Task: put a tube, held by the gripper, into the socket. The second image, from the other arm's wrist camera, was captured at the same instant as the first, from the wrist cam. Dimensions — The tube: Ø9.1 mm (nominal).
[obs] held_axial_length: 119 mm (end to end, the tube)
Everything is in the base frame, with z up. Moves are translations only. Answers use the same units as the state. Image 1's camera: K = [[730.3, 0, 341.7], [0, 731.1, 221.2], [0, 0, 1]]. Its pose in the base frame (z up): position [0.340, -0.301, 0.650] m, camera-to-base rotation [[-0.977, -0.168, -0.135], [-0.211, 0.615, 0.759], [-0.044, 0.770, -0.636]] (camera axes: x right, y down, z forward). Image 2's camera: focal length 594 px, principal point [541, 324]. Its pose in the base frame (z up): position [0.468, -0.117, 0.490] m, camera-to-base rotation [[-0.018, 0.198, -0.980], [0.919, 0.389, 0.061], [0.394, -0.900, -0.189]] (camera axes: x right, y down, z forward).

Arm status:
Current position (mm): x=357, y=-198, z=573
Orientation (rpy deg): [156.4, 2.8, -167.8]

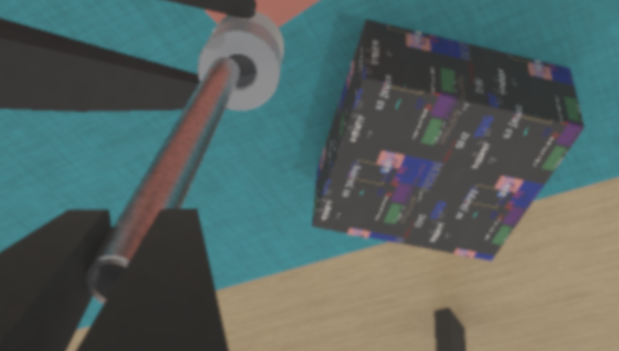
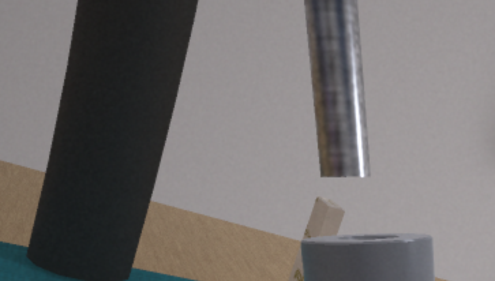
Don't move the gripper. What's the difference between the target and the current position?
x=0, y=0, z=0
